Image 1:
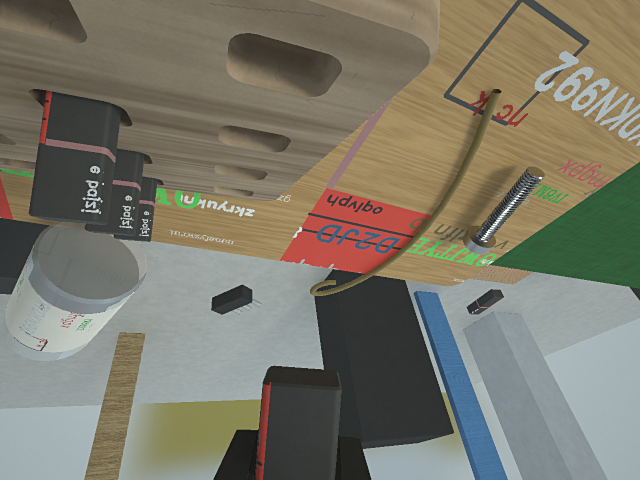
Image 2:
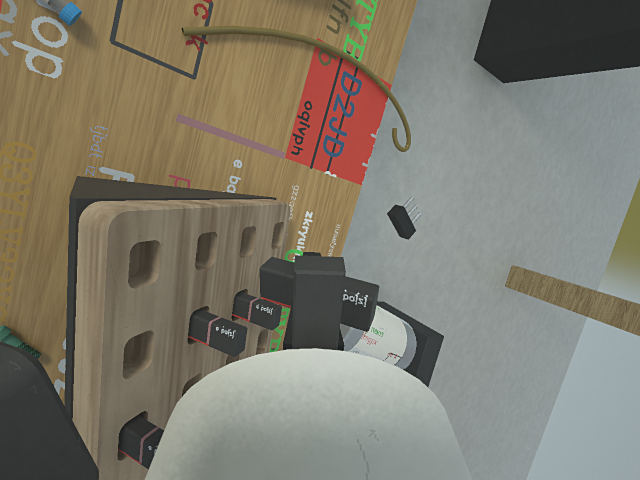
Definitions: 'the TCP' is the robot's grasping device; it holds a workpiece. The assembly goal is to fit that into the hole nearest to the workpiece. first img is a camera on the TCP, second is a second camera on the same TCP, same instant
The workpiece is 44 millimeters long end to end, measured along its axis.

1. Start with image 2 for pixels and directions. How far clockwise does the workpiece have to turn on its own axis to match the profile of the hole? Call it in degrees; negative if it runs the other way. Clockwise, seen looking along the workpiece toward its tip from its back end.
18
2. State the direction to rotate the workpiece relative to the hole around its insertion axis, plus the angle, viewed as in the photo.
clockwise, 18°
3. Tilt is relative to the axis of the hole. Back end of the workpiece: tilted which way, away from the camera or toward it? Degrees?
Away from the camera, 3°
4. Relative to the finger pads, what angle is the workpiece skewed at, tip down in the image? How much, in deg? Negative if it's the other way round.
0
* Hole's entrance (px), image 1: [283, 69]
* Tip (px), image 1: [302, 375]
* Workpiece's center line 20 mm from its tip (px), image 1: [294, 476]
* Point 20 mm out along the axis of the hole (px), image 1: [275, 167]
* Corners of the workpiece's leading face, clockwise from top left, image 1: [270, 365], [336, 370], [339, 387], [264, 381]
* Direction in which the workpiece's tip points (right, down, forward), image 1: [0.08, -1.00, 0.05]
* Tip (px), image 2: [265, 277]
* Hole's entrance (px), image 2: [145, 263]
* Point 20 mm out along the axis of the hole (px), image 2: [178, 275]
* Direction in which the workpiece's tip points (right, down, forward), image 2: [-0.92, -0.22, 0.32]
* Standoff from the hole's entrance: 61 mm
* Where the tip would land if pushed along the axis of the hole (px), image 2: [154, 242]
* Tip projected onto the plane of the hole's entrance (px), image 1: [321, 90]
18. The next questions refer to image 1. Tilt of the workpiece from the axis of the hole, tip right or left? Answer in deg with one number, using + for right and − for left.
1
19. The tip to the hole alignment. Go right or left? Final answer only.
Left
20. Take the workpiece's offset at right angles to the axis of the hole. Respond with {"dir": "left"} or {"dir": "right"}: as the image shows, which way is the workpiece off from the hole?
{"dir": "right"}
